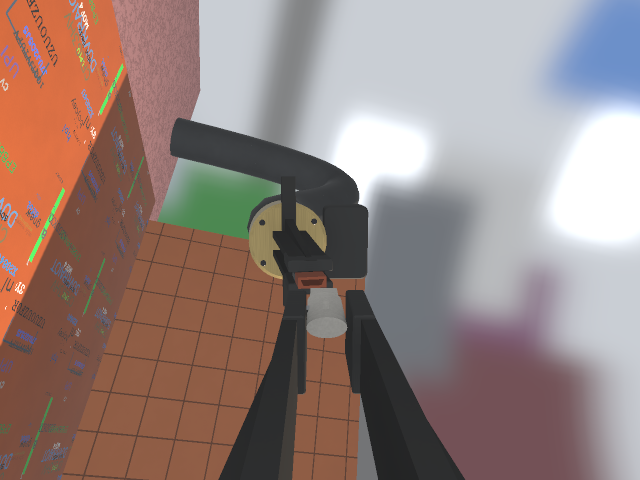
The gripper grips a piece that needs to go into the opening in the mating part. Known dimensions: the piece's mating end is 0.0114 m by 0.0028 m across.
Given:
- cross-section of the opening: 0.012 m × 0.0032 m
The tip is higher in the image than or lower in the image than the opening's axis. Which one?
Higher

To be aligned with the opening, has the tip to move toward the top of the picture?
No

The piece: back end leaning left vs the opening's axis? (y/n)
Yes

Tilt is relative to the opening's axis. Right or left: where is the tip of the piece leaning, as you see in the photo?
right
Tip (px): [323, 290]
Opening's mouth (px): [312, 282]
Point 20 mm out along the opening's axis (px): [319, 293]
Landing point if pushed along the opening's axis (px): [312, 275]
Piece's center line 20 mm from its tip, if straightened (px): [333, 305]
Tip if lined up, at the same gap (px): [322, 299]
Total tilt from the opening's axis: 9.1 degrees
